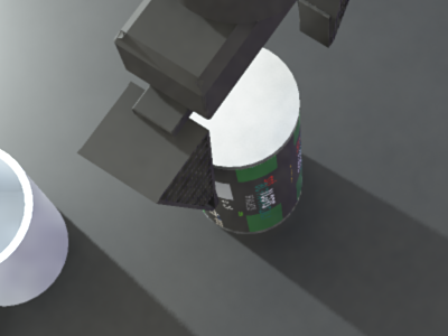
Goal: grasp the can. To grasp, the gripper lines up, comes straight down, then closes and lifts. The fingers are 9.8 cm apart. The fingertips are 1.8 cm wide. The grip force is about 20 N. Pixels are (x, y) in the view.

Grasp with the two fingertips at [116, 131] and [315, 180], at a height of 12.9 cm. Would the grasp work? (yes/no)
no
